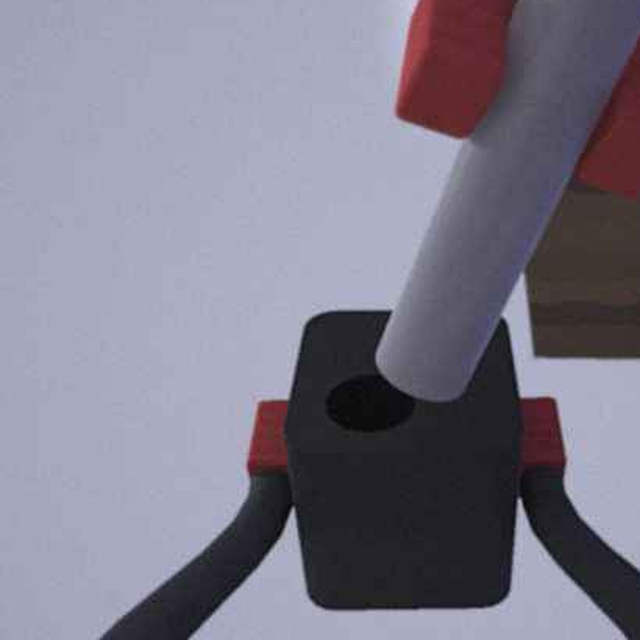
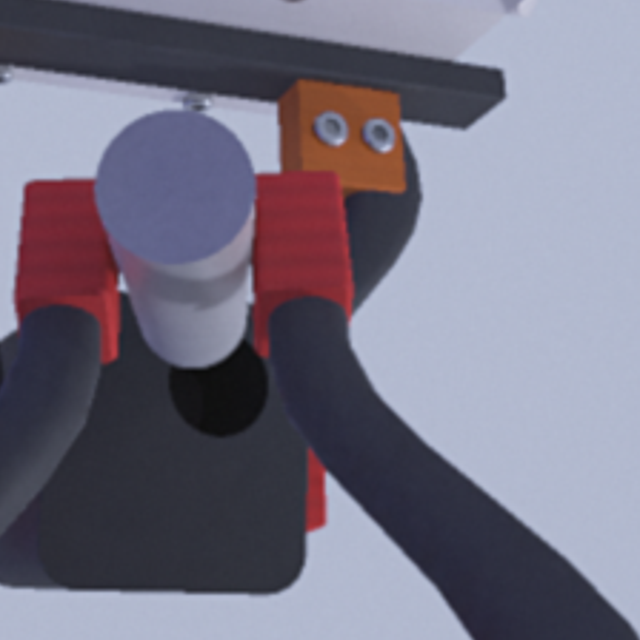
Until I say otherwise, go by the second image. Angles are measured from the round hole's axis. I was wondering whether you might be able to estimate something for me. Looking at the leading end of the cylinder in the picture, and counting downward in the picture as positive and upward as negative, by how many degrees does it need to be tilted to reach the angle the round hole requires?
-8°
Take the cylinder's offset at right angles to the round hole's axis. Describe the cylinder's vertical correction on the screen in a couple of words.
Move it down
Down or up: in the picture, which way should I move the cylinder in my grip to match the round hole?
down
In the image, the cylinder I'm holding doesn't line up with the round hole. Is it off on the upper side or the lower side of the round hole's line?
upper
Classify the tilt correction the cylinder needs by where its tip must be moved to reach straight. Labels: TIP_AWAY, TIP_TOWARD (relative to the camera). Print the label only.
TIP_TOWARD
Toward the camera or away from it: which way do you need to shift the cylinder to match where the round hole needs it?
Away
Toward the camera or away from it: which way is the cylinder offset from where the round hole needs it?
Toward
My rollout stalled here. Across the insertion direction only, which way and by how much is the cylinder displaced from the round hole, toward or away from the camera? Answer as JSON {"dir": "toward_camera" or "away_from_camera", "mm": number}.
{"dir": "toward_camera", "mm": 4.2}
